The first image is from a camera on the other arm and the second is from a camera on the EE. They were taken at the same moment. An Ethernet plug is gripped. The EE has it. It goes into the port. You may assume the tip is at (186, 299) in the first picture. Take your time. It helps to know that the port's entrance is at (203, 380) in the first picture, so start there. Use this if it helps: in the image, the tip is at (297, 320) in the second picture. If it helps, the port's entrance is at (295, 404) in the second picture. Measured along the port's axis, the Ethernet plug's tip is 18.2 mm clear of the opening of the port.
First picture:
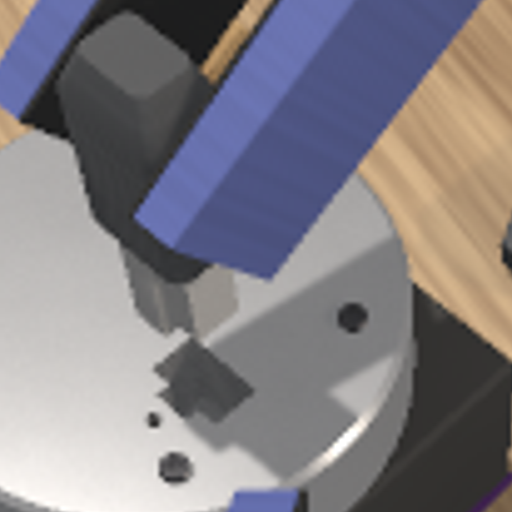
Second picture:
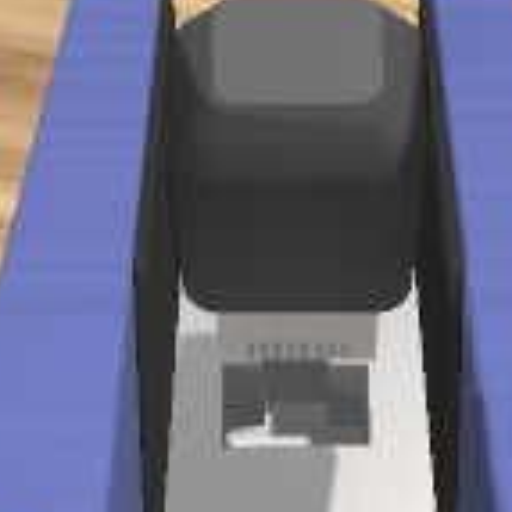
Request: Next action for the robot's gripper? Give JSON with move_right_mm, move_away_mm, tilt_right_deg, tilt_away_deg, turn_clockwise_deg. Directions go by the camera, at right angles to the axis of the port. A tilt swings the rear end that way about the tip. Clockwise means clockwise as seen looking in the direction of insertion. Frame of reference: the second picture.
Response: {"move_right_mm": -0.2, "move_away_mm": 0.1, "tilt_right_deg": 0, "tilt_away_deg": 0, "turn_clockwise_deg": 0}

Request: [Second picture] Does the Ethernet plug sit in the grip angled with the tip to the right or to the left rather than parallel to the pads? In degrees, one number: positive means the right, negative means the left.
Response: 0
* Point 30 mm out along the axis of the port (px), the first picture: (174, 243)
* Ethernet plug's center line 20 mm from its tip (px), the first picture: (163, 196)
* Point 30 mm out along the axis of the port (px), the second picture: (292, 255)
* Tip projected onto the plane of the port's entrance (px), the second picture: (298, 405)
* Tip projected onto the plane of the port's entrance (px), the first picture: (202, 378)
